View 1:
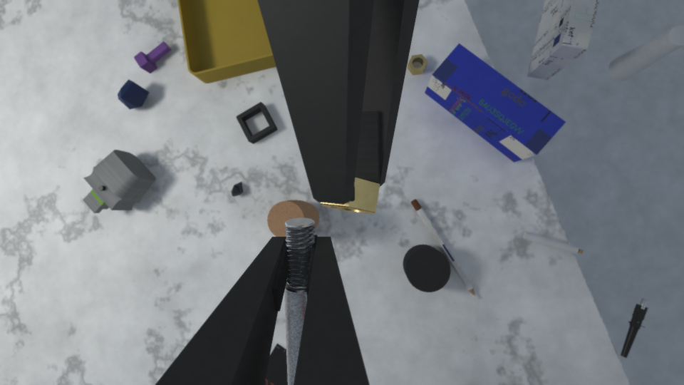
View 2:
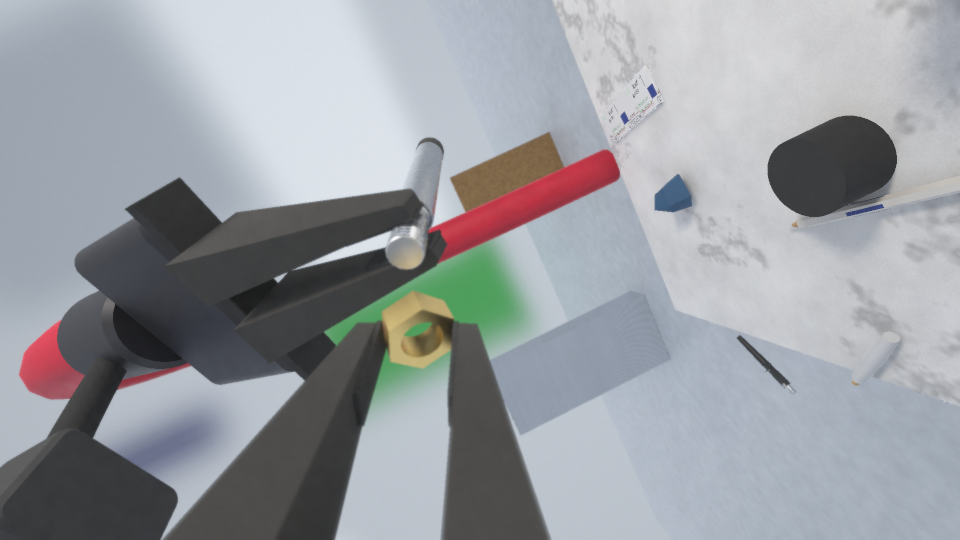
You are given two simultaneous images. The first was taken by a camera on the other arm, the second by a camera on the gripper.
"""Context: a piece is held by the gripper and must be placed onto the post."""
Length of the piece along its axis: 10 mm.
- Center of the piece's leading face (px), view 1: (347, 209)
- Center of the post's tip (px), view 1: (299, 221)
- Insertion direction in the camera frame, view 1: [0.00, 0.98, 0.19]
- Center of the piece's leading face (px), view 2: (413, 320)
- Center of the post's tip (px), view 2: (405, 253)
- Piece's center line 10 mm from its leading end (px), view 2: (422, 339)
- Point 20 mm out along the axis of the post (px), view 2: (395, 290)
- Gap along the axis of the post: 7 mm
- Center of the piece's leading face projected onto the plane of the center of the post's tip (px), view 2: (415, 307)
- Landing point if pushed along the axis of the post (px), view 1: (347, 227)

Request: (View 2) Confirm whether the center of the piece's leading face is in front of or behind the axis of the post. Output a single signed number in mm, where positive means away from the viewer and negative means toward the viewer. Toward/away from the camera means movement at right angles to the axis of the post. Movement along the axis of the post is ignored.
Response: +19

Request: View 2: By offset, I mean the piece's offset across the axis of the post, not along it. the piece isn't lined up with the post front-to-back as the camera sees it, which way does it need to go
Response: forward, toward the camera

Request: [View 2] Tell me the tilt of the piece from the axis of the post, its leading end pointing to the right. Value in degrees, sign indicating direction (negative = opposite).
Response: -19

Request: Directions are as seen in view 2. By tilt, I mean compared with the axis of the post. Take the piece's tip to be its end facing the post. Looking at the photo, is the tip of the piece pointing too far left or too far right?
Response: It's pointing too far left.

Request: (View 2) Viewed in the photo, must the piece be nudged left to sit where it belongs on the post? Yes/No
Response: Yes

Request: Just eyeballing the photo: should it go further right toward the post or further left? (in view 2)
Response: It should go further left.

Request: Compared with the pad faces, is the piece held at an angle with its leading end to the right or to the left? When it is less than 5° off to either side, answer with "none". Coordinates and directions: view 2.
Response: Left
